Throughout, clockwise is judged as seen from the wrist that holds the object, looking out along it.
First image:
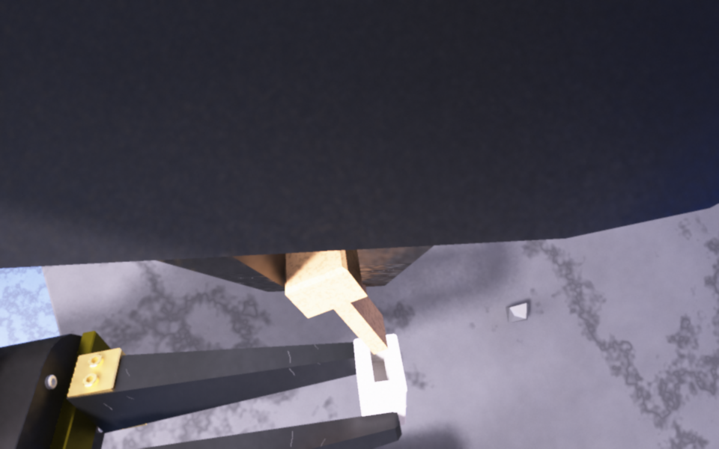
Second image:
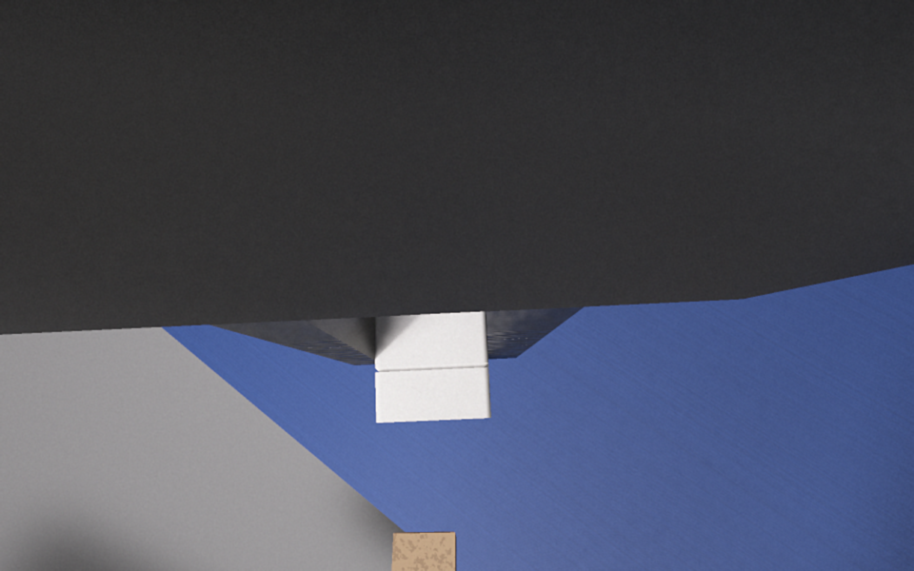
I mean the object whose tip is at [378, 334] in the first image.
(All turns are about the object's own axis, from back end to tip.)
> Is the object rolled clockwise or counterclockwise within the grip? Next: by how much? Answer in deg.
5 deg counterclockwise
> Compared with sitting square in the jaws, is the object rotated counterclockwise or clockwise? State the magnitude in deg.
5 deg counterclockwise
